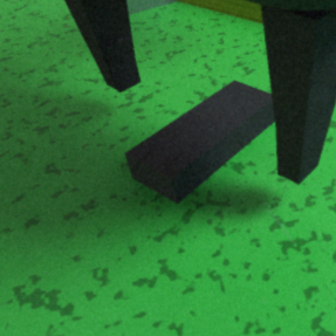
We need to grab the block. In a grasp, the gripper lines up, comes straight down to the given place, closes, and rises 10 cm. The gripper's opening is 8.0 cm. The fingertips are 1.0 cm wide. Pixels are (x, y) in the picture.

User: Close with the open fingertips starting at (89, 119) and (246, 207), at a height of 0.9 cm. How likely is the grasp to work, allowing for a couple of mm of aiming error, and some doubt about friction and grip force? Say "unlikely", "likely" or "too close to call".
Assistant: too close to call
